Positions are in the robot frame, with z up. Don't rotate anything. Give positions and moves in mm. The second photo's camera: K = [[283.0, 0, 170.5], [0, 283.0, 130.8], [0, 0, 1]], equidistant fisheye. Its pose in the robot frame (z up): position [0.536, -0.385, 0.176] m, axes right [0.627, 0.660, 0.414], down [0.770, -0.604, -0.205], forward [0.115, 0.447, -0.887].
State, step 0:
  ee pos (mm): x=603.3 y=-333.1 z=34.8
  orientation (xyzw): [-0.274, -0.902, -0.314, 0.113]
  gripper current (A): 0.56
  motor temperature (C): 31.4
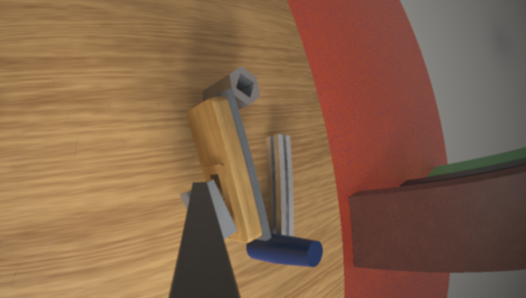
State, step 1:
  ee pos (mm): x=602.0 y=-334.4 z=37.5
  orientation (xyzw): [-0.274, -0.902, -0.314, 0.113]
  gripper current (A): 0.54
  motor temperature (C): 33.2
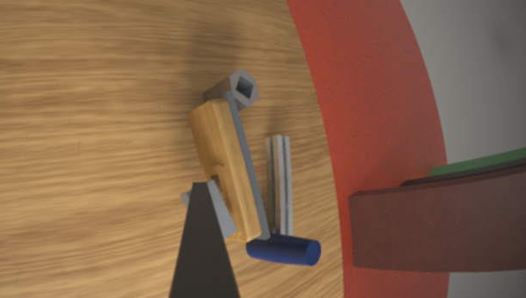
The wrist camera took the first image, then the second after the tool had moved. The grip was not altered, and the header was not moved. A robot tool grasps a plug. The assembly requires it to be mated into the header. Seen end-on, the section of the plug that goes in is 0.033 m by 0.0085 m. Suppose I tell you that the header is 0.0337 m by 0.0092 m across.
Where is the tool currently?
x=602.0 y=-334.4 z=37.5
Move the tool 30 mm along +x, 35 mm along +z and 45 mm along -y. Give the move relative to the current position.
x=30.0 y=-45.0 z=35.0
